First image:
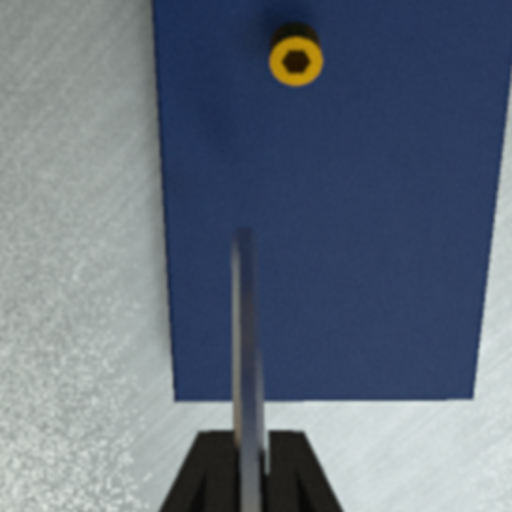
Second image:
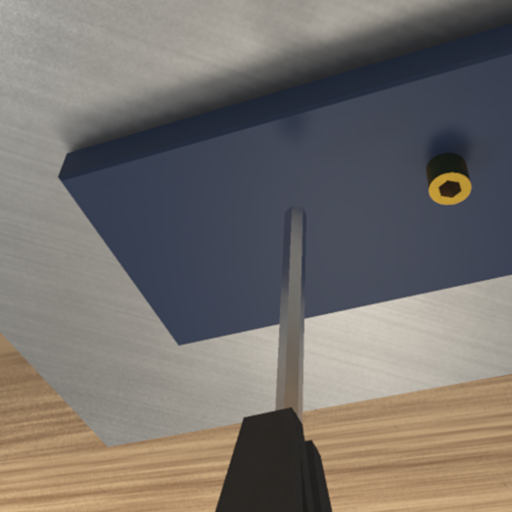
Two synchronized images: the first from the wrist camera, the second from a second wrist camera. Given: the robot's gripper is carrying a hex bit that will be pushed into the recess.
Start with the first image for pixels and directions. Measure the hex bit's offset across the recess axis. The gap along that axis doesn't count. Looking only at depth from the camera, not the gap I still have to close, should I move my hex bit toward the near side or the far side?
Toward the near side.

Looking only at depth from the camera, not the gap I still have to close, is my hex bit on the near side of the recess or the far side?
It's on the far side.

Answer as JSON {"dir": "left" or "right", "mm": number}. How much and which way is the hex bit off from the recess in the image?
{"dir": "left", "mm": 7}
